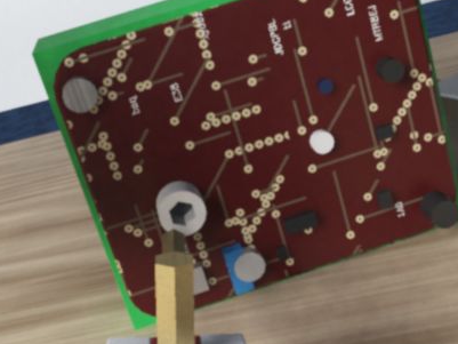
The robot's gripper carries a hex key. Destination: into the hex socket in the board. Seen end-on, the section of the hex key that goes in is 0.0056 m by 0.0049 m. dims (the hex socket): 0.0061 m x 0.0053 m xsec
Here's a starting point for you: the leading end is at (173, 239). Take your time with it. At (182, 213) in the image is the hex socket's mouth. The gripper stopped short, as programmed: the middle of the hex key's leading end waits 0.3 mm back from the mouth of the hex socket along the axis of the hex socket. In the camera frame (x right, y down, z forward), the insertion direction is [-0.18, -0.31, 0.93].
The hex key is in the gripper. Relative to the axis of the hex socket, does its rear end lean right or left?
left
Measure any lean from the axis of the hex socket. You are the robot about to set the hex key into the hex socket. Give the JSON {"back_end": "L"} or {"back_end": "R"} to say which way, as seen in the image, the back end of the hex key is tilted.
{"back_end": "L"}
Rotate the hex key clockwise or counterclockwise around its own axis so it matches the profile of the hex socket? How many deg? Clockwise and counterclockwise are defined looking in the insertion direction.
16 degrees counterclockwise
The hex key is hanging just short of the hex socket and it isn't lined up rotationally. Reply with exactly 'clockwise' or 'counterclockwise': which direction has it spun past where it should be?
clockwise
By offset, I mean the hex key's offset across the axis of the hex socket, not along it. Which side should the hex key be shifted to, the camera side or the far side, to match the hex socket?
The camera side, 5 mm.
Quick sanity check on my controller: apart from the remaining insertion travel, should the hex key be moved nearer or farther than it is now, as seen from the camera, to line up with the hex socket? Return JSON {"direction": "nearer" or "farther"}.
{"direction": "nearer"}
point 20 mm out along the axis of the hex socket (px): (192, 245)
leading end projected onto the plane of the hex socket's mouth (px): (173, 239)
